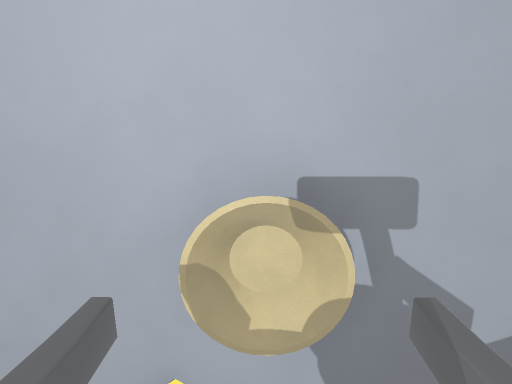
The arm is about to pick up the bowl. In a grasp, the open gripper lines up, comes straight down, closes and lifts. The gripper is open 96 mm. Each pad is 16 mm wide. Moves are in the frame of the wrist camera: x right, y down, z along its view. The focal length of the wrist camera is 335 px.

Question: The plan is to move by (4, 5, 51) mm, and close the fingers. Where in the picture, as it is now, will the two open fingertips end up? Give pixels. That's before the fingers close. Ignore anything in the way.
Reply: (168, 288) and (370, 288)

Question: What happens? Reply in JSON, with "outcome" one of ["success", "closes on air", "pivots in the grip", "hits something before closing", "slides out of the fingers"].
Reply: {"outcome": "closes on air"}

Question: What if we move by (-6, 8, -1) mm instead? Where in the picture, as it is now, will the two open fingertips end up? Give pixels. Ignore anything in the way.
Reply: (94, 344) and (393, 345)

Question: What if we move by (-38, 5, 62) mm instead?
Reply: (92, 282) and (280, 282)

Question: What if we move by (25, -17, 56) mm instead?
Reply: (212, 240) and (408, 240)

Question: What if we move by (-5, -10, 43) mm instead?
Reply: (143, 260) and (355, 260)

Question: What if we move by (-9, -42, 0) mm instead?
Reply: (89, 190) and (384, 188)

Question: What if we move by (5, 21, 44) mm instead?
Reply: (166, 329) and (378, 329)

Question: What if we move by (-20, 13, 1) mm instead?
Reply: (55, 356) and (347, 357)
